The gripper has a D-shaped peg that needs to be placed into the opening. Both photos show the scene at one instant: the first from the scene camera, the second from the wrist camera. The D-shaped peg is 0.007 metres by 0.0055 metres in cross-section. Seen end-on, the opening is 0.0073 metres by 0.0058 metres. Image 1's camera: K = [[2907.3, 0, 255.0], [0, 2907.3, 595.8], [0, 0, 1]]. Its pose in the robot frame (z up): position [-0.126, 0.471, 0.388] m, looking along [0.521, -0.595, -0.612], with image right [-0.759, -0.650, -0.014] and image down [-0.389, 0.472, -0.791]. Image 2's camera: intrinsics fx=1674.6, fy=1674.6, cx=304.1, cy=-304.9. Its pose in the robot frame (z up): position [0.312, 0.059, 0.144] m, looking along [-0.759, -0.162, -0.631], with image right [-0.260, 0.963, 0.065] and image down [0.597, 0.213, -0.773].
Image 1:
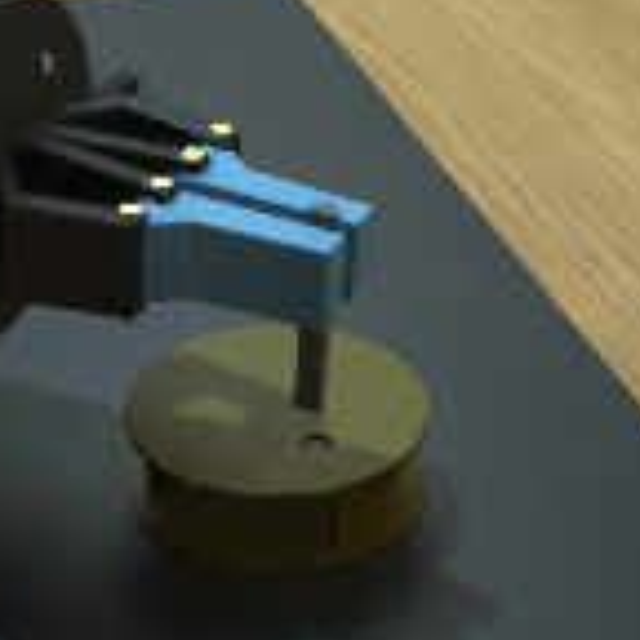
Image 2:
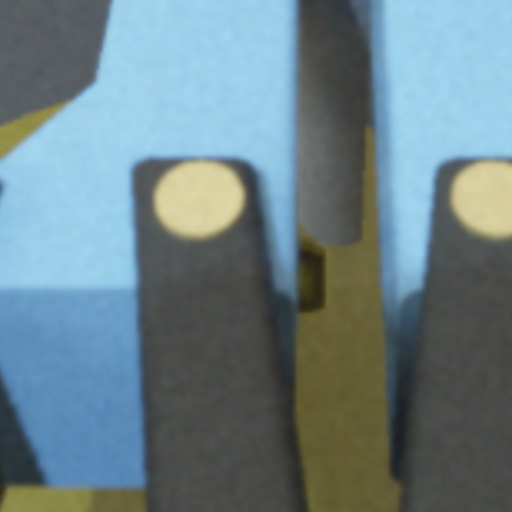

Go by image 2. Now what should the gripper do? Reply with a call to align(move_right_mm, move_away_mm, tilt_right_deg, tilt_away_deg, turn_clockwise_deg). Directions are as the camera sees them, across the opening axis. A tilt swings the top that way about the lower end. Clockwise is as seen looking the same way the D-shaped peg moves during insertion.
align(-2.5, 0.6, 4, -2, 0)
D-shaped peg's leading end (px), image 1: x=308, y=406
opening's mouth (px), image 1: x=316, y=443
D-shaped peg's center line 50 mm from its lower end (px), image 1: x=323, y=211
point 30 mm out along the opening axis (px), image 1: x=316, y=333
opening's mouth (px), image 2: x=302, y=273
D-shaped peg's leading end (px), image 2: x=338, y=211
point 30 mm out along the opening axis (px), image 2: x=326, y=67
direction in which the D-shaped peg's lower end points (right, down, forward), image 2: [0.00, 0.80, 0.60]
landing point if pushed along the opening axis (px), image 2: x=329, y=283
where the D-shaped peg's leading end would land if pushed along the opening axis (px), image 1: x=308, y=447

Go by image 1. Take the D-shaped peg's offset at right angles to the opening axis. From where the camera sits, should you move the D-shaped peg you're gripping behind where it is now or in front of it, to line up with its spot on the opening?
Behind

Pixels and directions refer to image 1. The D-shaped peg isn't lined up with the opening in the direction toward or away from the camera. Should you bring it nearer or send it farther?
Farther
